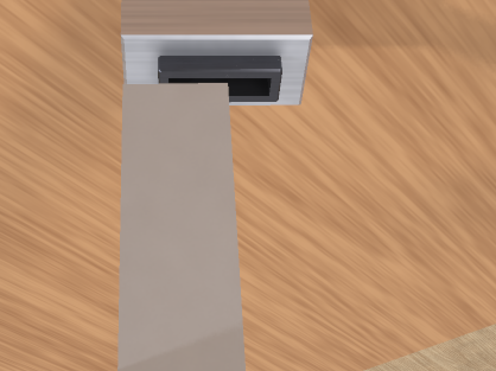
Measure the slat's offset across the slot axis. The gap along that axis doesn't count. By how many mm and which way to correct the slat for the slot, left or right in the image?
9.9 mm right

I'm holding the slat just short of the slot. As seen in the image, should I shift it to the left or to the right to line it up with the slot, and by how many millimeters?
To the right, 9.9 mm

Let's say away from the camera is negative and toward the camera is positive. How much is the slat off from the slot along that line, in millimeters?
+9.3 mm
